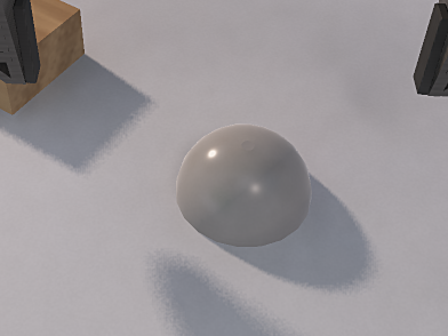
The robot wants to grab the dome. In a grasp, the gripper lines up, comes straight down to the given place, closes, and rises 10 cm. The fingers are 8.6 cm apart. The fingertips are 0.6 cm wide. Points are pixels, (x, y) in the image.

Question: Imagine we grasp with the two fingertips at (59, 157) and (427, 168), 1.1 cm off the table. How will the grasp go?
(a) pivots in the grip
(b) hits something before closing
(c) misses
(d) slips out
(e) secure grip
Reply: d
